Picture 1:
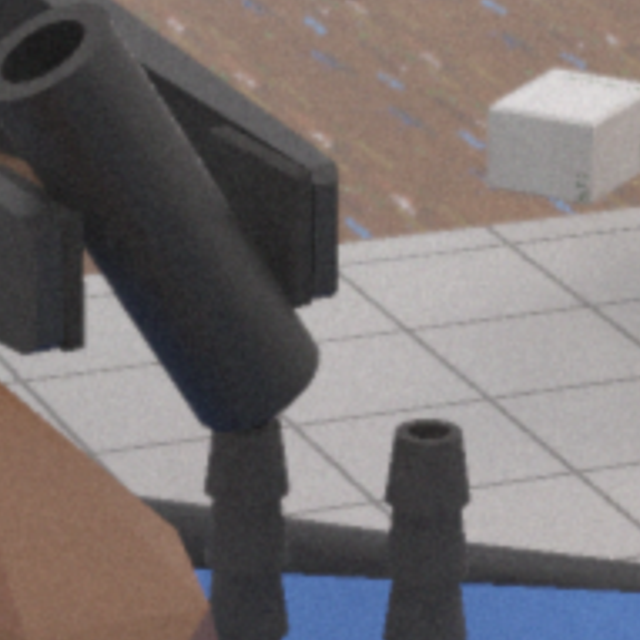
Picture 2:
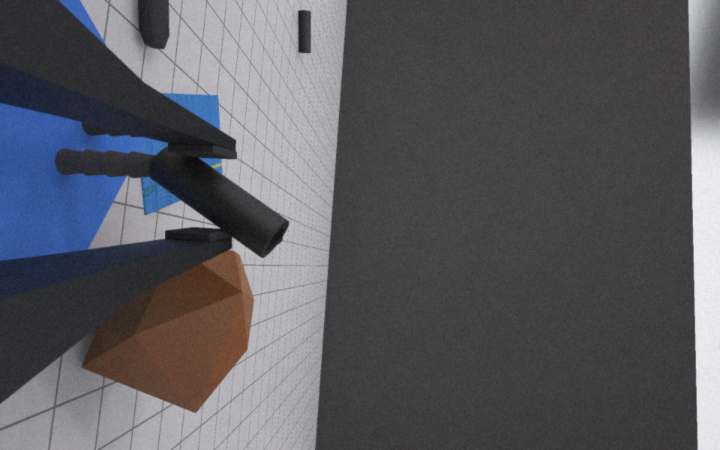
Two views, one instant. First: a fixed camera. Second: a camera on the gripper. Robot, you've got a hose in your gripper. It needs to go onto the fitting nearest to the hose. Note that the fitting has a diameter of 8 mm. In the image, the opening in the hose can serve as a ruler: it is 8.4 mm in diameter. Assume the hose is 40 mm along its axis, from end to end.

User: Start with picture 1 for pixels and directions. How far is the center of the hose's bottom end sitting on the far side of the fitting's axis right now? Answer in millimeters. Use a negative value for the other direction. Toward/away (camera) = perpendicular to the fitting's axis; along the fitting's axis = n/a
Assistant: 0.7
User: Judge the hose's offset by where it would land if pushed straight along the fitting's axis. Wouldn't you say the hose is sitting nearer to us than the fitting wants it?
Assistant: No
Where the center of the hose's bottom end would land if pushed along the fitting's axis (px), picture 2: (154, 161)
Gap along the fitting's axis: 3.4 mm
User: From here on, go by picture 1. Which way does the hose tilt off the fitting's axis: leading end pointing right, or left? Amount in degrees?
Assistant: 28° right
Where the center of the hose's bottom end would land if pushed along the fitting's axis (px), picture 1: (258, 419)
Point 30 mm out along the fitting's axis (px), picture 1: (246, 109)
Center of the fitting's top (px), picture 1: (246, 421)
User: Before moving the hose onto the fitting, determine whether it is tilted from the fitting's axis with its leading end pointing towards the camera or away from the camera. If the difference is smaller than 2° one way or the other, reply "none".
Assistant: Away
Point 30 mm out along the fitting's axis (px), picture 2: (253, 170)
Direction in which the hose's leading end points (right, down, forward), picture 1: [0.43, 0.69, 0.58]
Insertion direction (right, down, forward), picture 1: [-0.02, 0.91, 0.41]
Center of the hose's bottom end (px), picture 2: (165, 161)
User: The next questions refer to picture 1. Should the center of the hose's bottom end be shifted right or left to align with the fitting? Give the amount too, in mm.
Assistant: 1.1 mm left
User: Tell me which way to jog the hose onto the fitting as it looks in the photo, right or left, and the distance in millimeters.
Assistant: Left, 1.1 millimeters
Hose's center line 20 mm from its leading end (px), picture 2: (219, 199)
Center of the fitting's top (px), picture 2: (154, 165)
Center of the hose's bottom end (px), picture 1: (258, 384)
